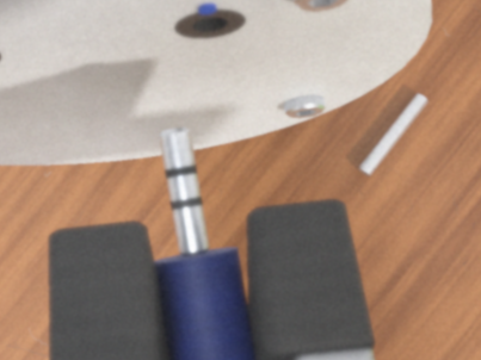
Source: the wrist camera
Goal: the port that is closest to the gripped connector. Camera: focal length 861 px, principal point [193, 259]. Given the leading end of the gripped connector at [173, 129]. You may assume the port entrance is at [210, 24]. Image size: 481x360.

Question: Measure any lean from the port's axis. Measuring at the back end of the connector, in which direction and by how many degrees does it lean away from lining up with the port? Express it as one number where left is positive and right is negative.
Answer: -3.2°
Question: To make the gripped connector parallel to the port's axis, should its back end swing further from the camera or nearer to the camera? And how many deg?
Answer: nearer, 11.5 degrees
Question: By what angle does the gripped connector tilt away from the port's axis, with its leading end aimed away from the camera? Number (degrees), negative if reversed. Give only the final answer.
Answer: -11.5
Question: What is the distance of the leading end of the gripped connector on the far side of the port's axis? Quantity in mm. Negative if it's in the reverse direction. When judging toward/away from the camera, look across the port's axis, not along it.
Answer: 0.3
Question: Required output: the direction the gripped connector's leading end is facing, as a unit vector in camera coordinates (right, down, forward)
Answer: [-0.17, -0.98, -0.08]
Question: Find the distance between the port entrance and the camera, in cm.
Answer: 9.9 cm
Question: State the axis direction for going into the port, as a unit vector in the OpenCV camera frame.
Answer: [-0.11, -0.99, 0.12]
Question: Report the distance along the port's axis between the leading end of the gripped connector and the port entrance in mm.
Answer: 11.4 mm
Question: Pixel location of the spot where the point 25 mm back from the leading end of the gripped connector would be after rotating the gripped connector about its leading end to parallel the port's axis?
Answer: [198, 357]
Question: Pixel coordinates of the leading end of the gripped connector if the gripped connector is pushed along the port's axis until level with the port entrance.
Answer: [163, 30]
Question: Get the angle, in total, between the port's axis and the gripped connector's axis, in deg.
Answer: 11.9 degrees
